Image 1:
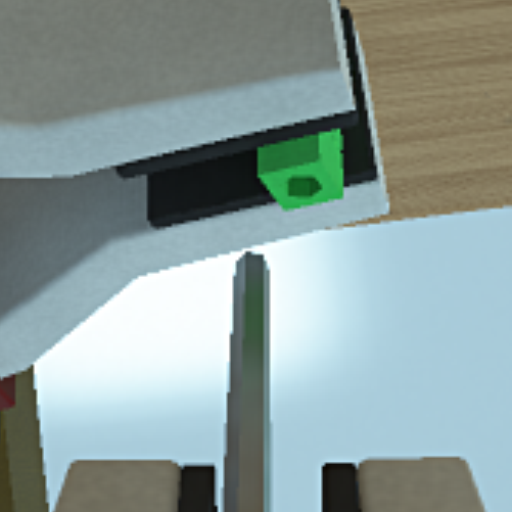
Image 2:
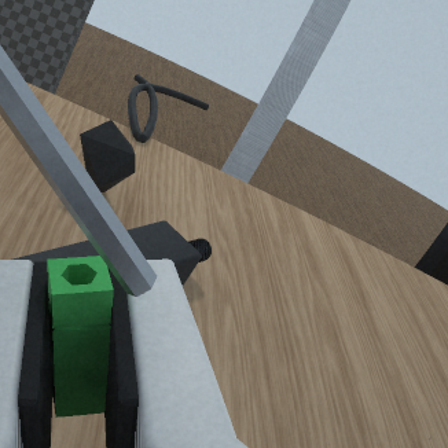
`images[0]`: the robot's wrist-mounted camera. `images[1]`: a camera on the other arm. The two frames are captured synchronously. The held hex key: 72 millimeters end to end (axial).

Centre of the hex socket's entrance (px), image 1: [301, 186]
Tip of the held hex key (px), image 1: [251, 265]
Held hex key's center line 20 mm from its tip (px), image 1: [249, 363]
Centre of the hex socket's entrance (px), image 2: [79, 274]
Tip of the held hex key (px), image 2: [143, 286]
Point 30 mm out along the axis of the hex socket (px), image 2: [83, 10]
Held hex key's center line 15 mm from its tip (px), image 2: [60, 167]
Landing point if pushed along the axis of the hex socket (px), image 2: [139, 315]
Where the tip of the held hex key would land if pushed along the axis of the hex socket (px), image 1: [251, 230]

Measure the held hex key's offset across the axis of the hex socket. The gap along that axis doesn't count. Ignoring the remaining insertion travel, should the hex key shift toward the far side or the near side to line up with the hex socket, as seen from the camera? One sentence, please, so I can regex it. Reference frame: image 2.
It should shift toward the far side.

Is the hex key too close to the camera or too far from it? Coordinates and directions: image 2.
Too close

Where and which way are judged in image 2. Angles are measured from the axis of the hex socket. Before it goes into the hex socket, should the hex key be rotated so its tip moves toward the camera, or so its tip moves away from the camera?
It should be rotated so its tip moves away from the camera.

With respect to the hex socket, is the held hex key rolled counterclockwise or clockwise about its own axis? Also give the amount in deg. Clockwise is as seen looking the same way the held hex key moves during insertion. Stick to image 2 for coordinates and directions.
3° clockwise

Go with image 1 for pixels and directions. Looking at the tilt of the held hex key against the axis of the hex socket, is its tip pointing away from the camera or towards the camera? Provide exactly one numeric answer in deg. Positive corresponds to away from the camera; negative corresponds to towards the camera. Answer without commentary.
35
